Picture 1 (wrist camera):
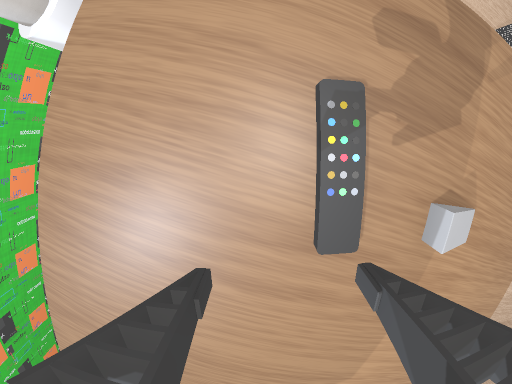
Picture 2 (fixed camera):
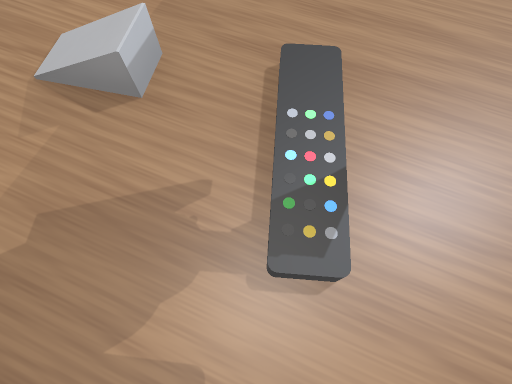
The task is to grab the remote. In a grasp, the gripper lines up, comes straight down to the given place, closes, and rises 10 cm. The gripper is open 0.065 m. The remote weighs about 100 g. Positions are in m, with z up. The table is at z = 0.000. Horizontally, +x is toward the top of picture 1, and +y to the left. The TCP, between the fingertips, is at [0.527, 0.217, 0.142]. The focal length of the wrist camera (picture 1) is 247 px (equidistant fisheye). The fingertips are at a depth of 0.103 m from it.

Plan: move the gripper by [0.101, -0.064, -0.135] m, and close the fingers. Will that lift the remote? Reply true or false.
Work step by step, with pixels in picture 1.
Open fingertips: [306, 94] and [370, 98]
Their height above the table: 0.007 m
Way in: clear.
The fingers overlap it by 0.010 m from their tips.
Width at the pads: 0.043 m
Once gripped, the pads press on it head-on.
Weight: about 100 g
Center of mass: [340, 169], 0.070 m horizontally from the middle of where it's gripped
The pads can hold that.
Answer: true

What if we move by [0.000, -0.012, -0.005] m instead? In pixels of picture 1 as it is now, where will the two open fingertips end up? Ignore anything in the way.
[238, 272] and [373, 265]

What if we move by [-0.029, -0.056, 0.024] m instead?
[340, 358] and [453, 329]
